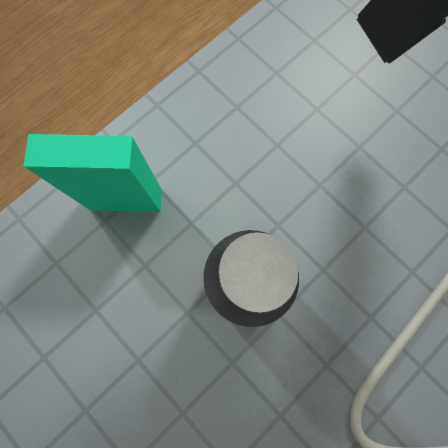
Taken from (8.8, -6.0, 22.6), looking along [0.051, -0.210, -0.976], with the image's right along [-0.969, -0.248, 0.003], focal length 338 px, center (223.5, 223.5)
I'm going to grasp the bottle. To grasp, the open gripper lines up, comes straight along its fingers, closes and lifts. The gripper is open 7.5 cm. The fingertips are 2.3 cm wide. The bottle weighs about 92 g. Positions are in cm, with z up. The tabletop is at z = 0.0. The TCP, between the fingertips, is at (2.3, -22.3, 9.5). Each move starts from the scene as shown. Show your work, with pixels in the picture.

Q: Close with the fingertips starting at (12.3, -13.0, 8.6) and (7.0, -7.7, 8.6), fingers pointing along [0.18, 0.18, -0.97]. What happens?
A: Open fingertips: (186, 125) and (275, 267)
Their height above the table: 8.6 cm
Way in: a finger hits the bottle at (295, 257).
Answer: A finger hits the bottle on the way in.

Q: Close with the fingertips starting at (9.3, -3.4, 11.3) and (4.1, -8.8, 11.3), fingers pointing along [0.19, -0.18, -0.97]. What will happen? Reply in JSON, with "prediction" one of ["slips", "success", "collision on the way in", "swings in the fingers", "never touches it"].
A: Open fingertips: (187, 376) and (379, 251)
Their height above the table: 11.3 cm
Way in: clear.
Between the pads: nothing. They close 0.7 cm short of it.
Answer: {"prediction": "never touches it"}

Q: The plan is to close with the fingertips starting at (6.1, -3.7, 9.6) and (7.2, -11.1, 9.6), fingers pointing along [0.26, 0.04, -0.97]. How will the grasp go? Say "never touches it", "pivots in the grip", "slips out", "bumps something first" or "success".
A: Open fingertips: (280, 380) and (293, 182)
Their height above the table: 9.6 cm
Way in: clear.
The fingers overlap it by 1.0 cm from their tips.
Width at the pads: 2.7 cm
Once gripped, the pads press on it head-on.
Weight: about 92 g
Center of mass: (247, 280)
The pads can hold that.
Answer: success

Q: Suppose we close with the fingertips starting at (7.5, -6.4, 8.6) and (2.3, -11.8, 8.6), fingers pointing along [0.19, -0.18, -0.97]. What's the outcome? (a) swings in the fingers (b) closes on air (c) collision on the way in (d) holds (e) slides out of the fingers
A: Open fingertips: (256, 295) and (401, 202)
Their height above the table: 8.6 cm
Way in: a finger hits the bottle at (270, 310).
Answer: c
